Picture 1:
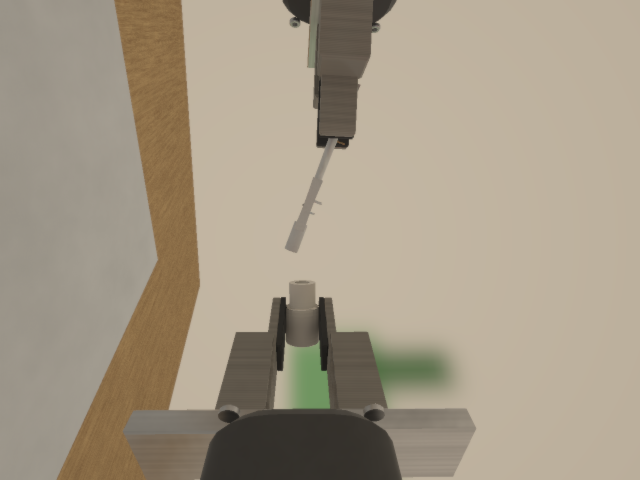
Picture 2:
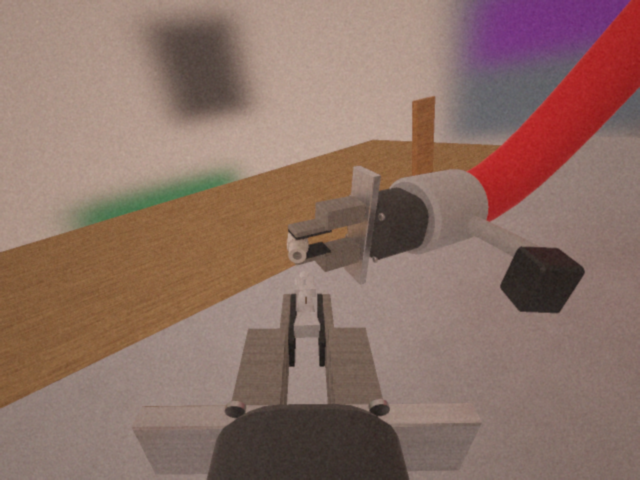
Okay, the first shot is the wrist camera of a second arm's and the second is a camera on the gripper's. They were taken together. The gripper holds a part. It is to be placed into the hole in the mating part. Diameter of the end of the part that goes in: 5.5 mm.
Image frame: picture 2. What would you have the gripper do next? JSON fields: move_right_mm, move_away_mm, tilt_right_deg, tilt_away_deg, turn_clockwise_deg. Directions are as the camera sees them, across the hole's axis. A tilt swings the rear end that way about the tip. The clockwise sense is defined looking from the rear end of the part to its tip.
{"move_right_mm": -4.6, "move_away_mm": -4.5, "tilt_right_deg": 0, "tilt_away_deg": 21, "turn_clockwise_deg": 0}
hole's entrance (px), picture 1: [302, 282]
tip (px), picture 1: [290, 250]
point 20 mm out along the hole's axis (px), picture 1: [302, 234]
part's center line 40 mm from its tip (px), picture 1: [326, 157]
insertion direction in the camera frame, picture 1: [0.00, 1.00, 0.03]
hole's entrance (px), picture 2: [297, 255]
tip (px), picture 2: [304, 275]
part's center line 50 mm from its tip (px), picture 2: [306, 309]
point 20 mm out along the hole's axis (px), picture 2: [296, 275]
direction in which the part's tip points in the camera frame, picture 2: [-0.03, -0.17, 0.98]
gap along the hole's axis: 14 mm
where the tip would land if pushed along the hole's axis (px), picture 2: [304, 261]
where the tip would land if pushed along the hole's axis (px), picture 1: [290, 284]

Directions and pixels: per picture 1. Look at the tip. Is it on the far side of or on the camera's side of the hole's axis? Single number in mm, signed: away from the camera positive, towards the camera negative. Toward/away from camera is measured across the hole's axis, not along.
-4

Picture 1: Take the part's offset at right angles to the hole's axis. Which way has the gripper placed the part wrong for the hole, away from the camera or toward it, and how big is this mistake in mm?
Toward the camera, 4 mm.
